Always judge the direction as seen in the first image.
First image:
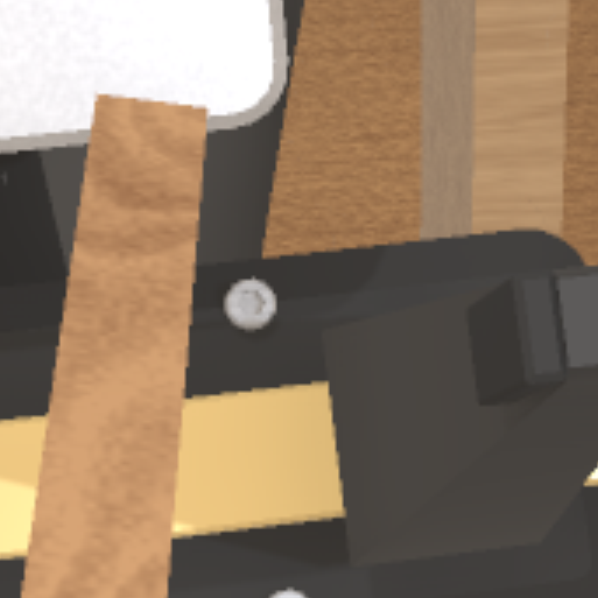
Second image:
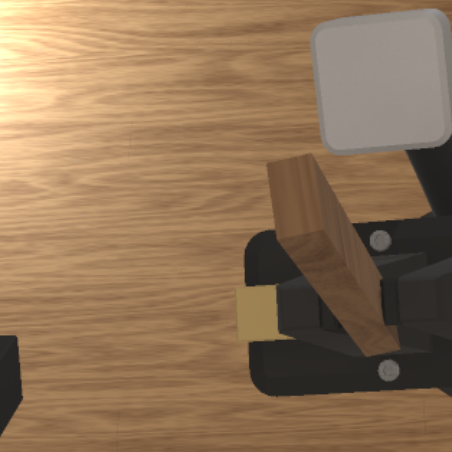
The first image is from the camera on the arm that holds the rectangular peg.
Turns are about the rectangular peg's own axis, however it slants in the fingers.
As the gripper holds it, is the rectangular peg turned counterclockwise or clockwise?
Clockwise

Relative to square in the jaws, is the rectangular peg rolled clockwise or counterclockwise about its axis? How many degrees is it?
9 deg clockwise
